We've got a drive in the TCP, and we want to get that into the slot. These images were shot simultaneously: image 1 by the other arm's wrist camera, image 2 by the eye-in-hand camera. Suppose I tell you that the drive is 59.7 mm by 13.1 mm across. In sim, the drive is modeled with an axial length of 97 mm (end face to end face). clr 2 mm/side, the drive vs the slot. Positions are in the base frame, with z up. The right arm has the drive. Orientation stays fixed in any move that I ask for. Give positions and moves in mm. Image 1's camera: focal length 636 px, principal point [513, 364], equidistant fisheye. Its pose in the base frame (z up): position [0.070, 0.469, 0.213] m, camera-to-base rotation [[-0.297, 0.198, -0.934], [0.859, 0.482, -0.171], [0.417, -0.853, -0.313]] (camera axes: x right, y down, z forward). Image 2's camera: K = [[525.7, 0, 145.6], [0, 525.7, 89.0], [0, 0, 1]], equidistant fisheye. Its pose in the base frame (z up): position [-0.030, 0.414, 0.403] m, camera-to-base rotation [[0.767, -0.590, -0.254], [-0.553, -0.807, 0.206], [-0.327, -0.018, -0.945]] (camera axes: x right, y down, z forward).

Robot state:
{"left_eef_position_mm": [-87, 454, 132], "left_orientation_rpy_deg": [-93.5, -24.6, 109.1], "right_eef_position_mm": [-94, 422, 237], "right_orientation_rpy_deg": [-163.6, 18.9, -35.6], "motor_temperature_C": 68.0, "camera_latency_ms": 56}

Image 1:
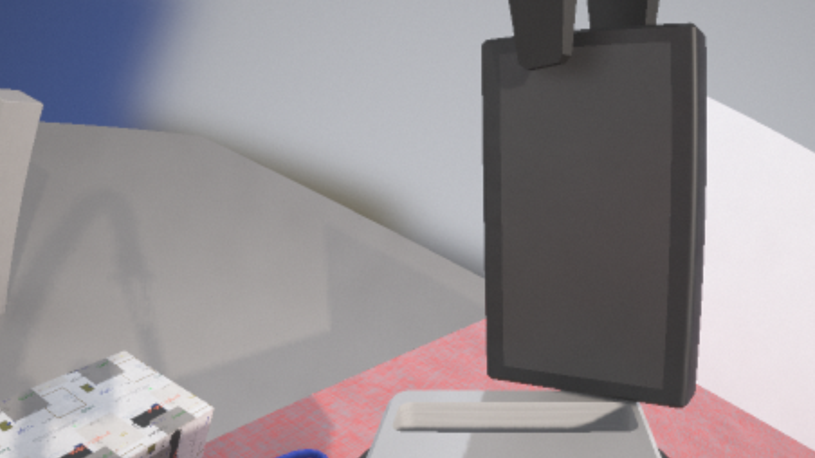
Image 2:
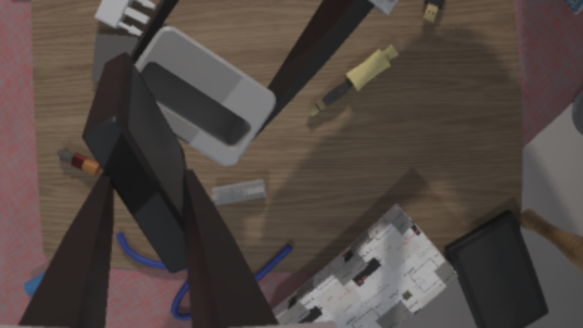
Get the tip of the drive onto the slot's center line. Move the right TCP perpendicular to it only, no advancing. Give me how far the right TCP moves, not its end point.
[19, -13, -9]
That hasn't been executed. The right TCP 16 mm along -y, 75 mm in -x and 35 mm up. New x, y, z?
[-169, 406, 272]
